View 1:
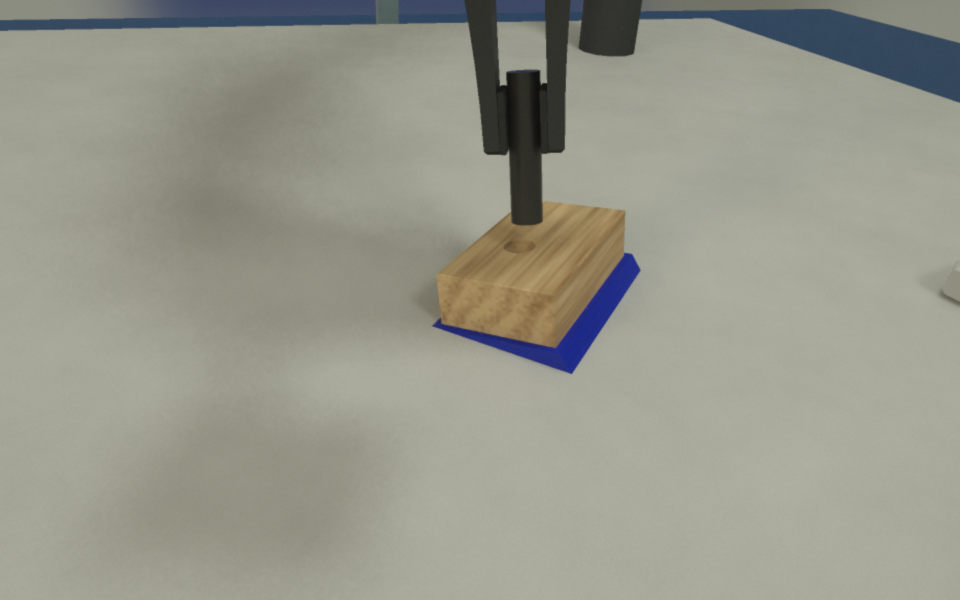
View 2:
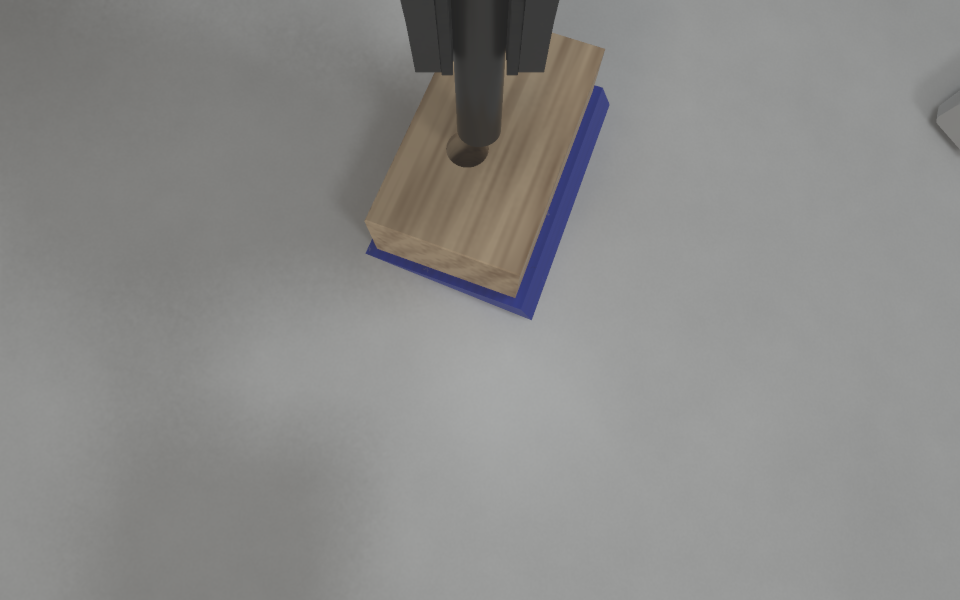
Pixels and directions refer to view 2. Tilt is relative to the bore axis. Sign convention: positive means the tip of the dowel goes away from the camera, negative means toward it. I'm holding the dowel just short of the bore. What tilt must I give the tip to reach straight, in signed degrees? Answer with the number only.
6

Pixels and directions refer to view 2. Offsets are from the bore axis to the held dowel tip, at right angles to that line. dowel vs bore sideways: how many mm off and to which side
3 mm, right

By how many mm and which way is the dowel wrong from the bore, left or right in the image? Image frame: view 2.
3 mm right
